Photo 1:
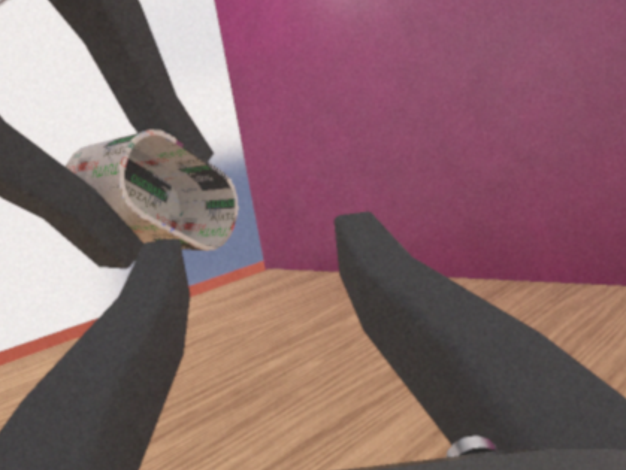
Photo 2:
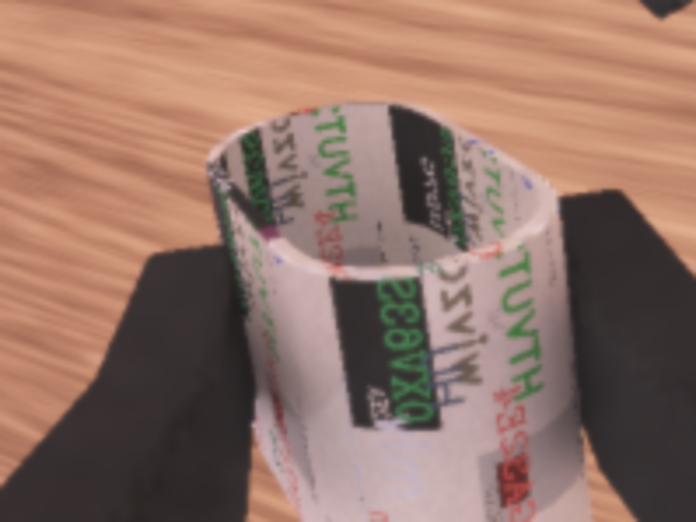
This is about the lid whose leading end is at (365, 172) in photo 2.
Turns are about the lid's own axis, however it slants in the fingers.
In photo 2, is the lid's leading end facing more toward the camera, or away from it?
toward
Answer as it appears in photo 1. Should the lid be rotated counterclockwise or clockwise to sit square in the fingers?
clockwise
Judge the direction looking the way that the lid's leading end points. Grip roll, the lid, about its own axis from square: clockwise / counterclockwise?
clockwise
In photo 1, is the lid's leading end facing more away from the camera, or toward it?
toward
